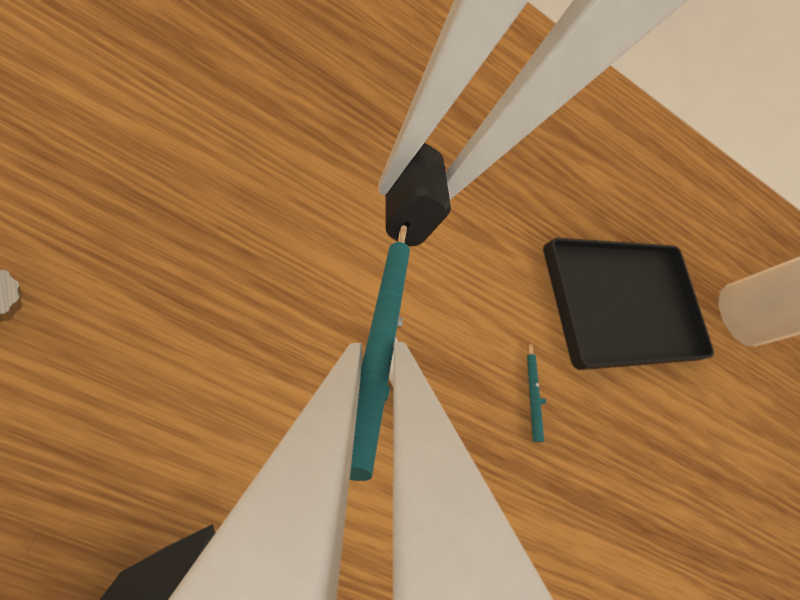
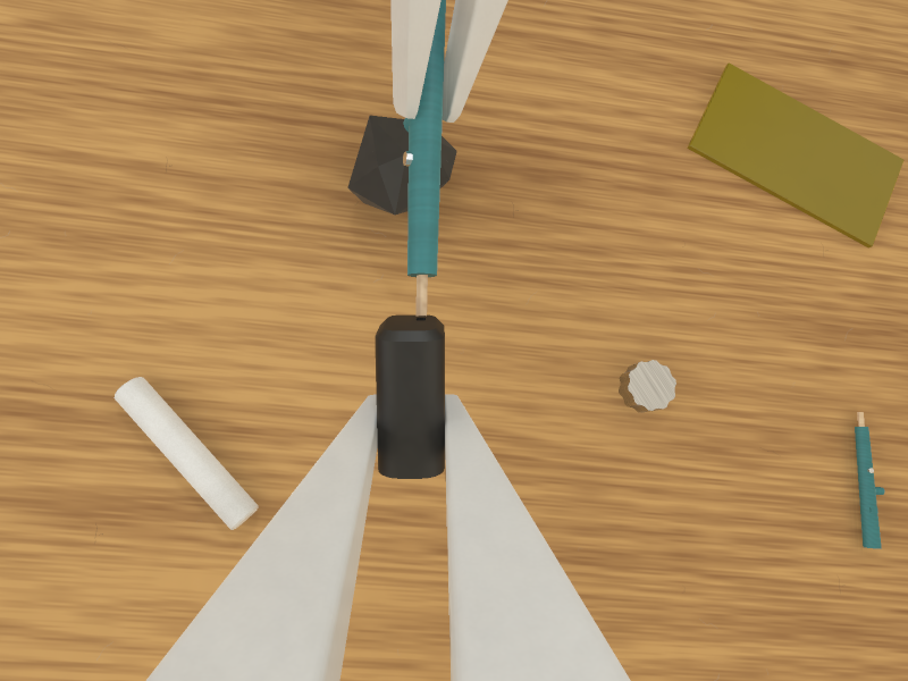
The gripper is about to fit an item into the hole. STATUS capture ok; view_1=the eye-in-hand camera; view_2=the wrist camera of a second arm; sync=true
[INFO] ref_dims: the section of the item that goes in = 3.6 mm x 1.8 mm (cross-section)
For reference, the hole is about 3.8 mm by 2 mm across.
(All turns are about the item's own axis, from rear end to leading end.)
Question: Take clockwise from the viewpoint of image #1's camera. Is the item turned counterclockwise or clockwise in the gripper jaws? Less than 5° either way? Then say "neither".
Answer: Clockwise

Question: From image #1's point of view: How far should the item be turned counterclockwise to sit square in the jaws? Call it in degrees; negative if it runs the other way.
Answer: +15
